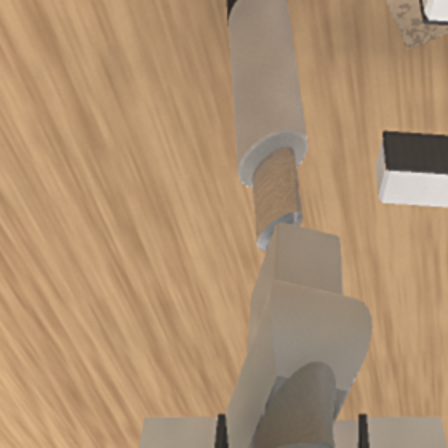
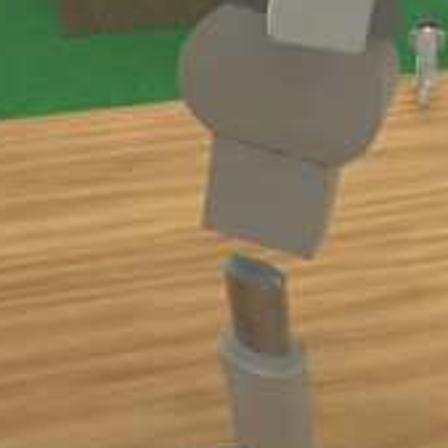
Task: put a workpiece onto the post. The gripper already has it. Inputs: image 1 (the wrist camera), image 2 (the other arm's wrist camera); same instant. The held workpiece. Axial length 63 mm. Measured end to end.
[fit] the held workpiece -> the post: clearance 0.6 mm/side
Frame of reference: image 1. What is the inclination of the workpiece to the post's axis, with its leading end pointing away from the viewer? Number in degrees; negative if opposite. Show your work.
If it were straight, the workpiece would be seen about 53° from end-on
It's seen about 40° from end-on
Its rear end leans 53 - 40 = 13° toward the viewer, so its leading end points away from the viewer
Answer: +13

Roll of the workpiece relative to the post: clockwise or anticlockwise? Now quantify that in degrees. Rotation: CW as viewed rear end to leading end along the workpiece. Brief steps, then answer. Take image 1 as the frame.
Across its leading end, its midline runs from [263, 259] to [325, 274]
Matched to the post, that would run from [267, 252] to [320, 281]
So it's rolled about 18° anticlockwise
Answer: anticlockwise, 18°

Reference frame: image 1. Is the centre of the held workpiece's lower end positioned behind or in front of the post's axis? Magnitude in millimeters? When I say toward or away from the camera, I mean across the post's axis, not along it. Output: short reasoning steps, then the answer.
Image 1: leading end at [294, 267], post at [280, 237]
Image 2: leading end at [266, 227], post at [253, 264]
Let g be the gap along the axis, d the offset away from image 1's camera, and s the offset to the right in image 1
s ≈ 2.2 mm
In image 1 it looks 6.0 mm out along the axis: 0.78 g + 0.63 d = 6.0
In image 2 it looks 3.2 mm across the axis (right is positive): -1.0 d - 0.05 s = 3.2
Solving: g = 10.4 mm, d = -3.3 mm
Answer: in front, 3.3 mm

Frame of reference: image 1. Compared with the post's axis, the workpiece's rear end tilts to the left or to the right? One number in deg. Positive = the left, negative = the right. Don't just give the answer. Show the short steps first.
Leading end at [294, 267]
30 mm back along its center line: [293, 383]
If it were straight, that would be at [310, 407]
The difference has a component of 14.4 px to the left
At about 5.89 px/mm, that's 14.4 / 5.89 = 2.4 mm
Its rear end leans asin(2.4 / 30) = 5° that way, so its leading end points to the right
Answer: +5

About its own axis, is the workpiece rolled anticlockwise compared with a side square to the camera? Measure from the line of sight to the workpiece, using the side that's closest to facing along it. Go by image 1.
no
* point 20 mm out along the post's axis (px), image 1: [288, 318]
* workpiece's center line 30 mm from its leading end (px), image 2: [294, 69]
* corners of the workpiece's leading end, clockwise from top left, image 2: [225, 195], [329, 225], [312, 261], [199, 228]
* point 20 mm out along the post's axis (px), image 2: [242, 177]
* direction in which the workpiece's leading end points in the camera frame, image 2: [-0.20, 0.84, 0.50]
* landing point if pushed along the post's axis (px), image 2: [271, 270]
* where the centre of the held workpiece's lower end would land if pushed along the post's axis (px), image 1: [289, 226]

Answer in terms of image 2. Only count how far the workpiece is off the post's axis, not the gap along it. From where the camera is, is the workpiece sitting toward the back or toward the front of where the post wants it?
front
